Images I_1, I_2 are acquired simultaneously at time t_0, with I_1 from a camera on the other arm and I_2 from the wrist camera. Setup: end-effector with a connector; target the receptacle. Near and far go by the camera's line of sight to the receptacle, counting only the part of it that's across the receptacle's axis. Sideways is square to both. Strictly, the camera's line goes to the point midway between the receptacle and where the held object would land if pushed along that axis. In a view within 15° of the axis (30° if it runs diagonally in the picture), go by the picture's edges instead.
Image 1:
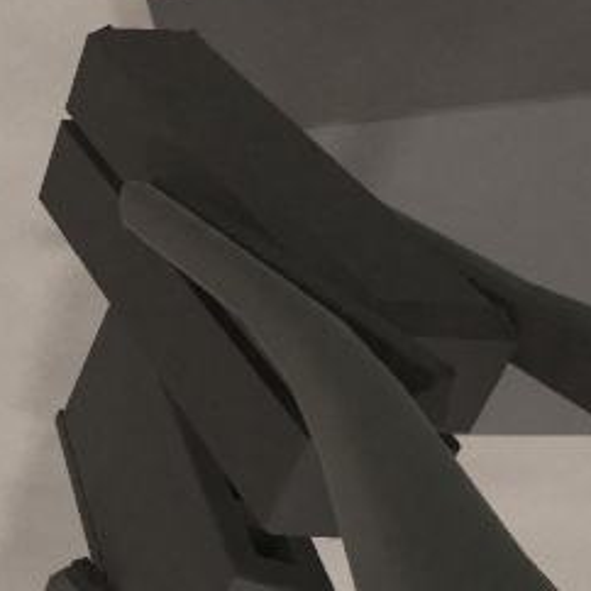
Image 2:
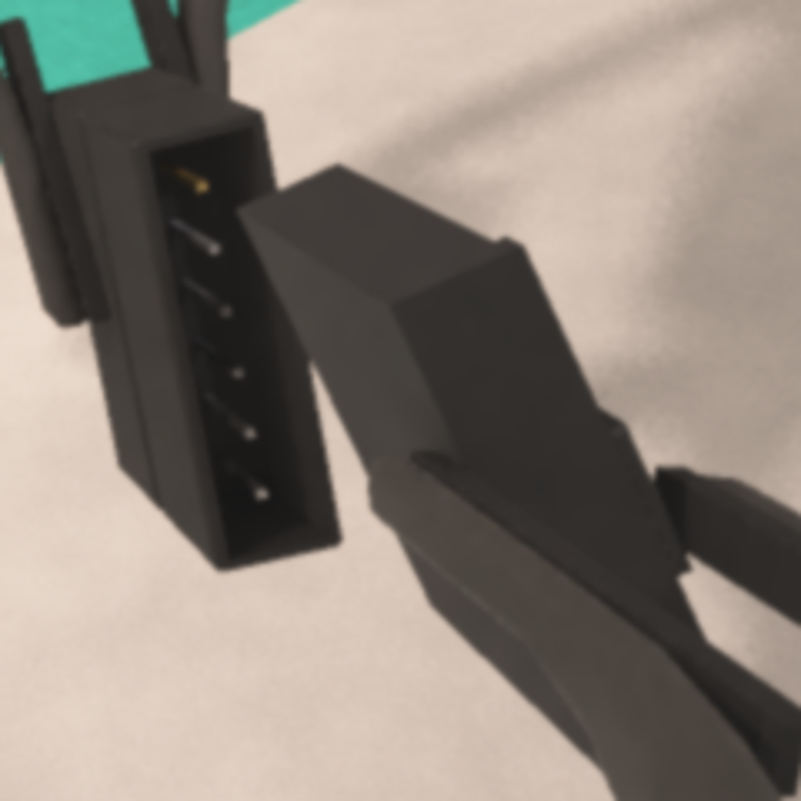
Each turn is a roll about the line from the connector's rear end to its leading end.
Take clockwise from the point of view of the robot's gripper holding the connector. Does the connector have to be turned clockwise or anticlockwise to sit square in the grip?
Clockwise
